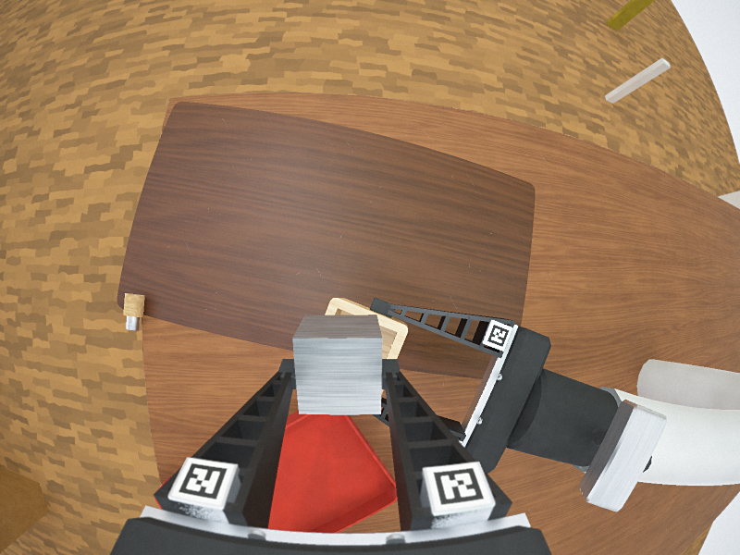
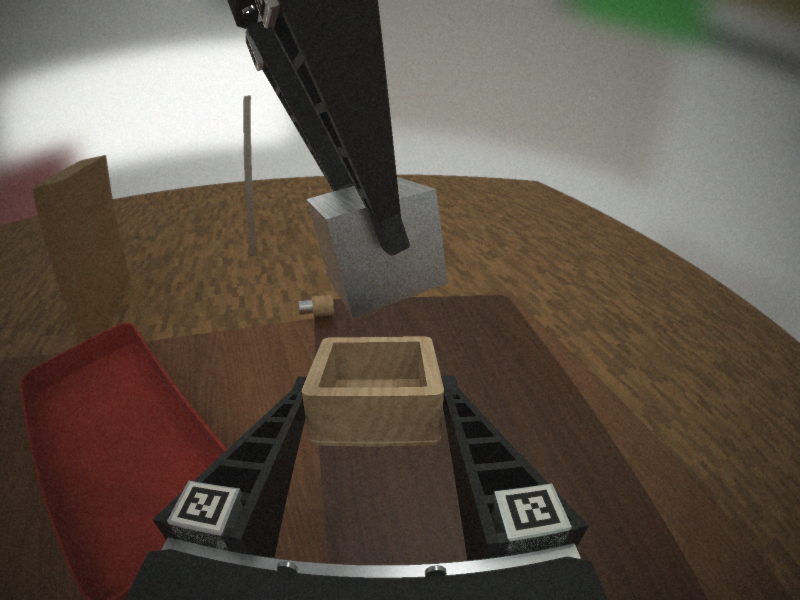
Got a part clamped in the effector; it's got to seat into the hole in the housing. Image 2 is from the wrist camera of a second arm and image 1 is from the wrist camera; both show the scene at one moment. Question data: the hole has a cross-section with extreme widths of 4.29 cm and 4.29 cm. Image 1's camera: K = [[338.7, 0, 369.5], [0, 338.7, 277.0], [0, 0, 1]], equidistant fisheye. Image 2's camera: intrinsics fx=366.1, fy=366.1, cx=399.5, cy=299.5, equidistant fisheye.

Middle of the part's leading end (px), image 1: [341, 348]
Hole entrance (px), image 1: [355, 349]
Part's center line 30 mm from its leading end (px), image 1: [339, 371]
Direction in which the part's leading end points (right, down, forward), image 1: [-0.04, -0.16, 0.99]
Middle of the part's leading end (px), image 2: [383, 280]
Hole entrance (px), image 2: [374, 362]
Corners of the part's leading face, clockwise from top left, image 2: [328, 278], [406, 252], [447, 283], [352, 317]
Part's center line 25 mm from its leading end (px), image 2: [371, 224]
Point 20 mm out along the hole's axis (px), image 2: [372, 320]
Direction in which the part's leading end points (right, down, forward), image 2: [0.16, 0.85, 0.50]
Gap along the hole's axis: 36 mm
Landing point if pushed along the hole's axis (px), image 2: [384, 357]
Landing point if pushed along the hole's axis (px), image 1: [351, 340]

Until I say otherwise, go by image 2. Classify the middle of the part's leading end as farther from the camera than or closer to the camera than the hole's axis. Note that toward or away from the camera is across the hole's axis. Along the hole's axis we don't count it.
Farther

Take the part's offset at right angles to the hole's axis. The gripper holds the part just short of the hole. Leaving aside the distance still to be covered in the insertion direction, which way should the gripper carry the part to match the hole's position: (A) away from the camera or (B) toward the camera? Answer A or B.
B

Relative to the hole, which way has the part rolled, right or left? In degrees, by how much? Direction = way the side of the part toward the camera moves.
Right, 21 degrees

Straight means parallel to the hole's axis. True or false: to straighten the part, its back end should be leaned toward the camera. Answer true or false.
false

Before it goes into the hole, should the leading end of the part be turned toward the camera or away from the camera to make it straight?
toward

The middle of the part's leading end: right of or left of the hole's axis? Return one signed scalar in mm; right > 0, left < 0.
5

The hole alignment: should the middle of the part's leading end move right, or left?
Left

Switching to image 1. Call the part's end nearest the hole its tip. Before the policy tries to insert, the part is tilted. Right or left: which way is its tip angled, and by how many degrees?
Left, 8 degrees

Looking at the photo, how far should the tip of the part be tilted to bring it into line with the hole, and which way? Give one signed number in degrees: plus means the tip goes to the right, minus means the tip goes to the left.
8°
